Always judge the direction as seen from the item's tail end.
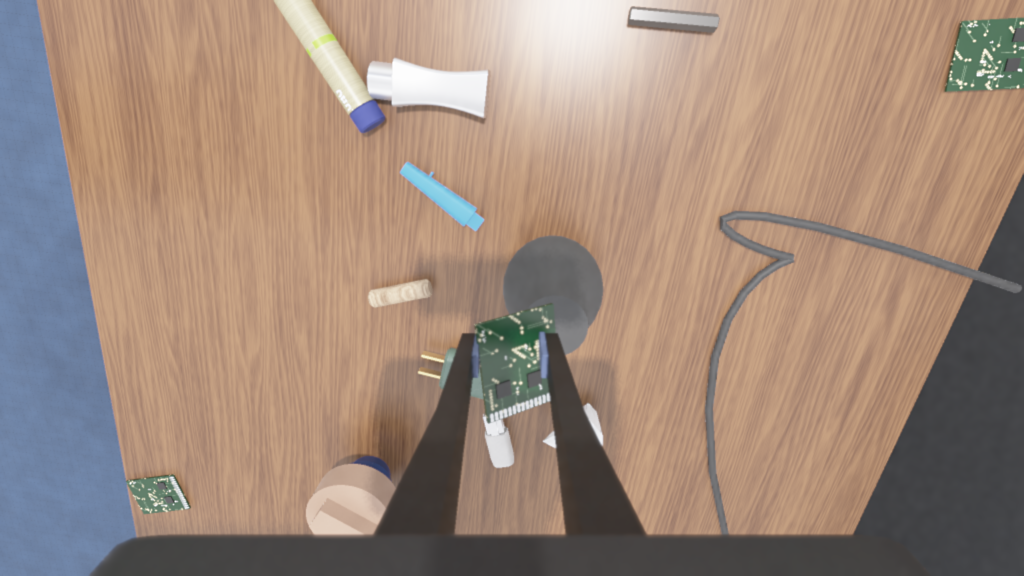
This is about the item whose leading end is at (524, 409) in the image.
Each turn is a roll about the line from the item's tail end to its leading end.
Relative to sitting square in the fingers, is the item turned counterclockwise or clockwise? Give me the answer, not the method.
counterclockwise
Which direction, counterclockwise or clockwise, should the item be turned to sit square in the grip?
clockwise
